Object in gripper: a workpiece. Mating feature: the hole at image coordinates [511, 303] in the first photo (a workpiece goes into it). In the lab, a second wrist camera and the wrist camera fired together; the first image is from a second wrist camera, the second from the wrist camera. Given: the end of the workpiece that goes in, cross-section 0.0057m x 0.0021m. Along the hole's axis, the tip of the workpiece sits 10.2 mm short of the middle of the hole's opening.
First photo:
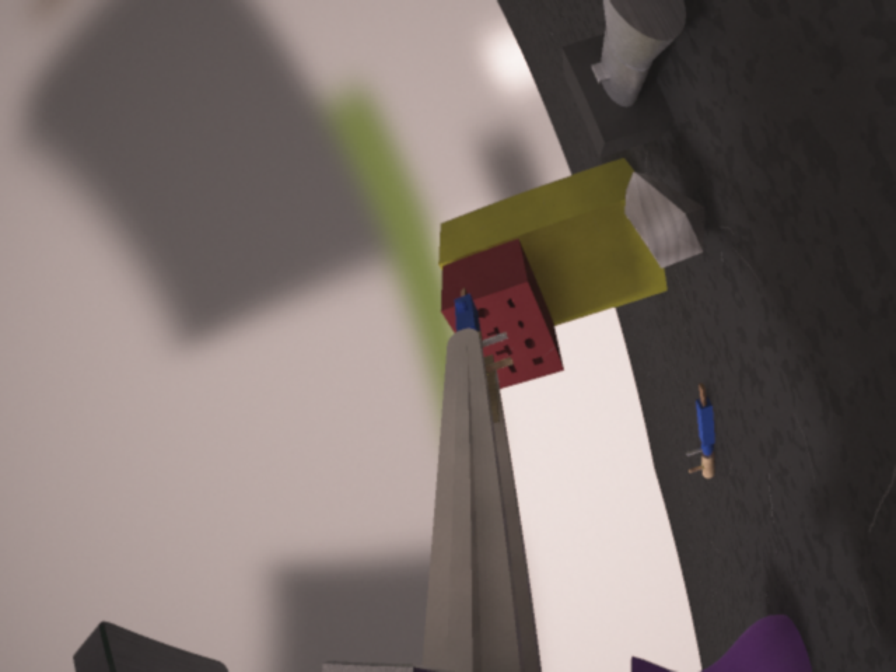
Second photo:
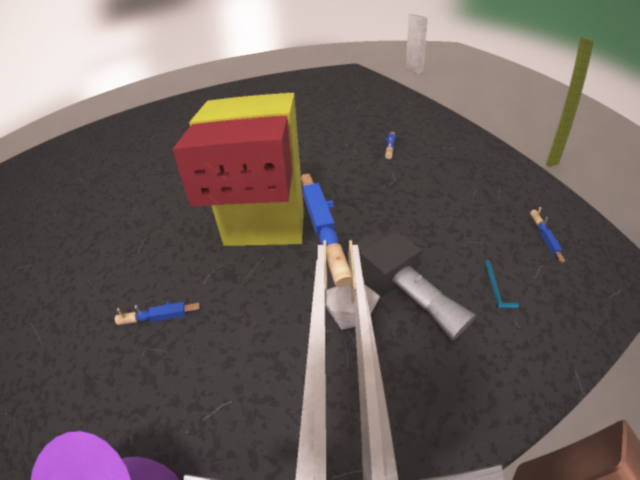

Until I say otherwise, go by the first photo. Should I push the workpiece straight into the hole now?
Not yet. Tilt the workpiece's tail end 3 degrees left and 16 degrees farther from the camera, pivoting on its tip. Move the workpiece 0.020 m right and 0.016 m farther from the camera. Then slide it straight in.
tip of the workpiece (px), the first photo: (465, 294)
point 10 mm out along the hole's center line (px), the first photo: (513, 318)
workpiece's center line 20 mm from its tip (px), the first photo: (467, 314)
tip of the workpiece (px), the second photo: (305, 175)
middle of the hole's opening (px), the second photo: (272, 187)
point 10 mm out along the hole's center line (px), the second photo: (270, 197)
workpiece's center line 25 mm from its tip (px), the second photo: (317, 206)
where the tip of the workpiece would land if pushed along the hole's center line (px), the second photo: (306, 166)
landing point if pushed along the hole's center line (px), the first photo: (464, 279)
